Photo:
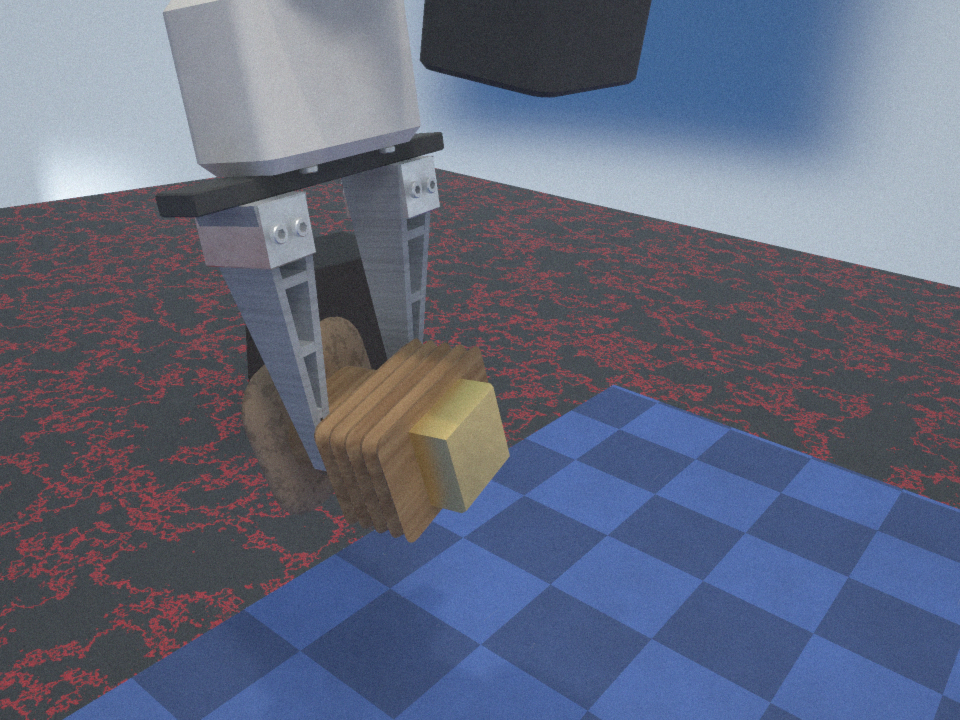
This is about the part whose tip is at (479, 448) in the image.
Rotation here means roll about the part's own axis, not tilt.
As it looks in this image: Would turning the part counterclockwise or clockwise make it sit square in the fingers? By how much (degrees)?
Clockwise, 12°
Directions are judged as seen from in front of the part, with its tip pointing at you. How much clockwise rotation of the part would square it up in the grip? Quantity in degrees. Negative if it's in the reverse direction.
12
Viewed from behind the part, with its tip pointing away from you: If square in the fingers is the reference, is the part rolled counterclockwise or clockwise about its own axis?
Clockwise
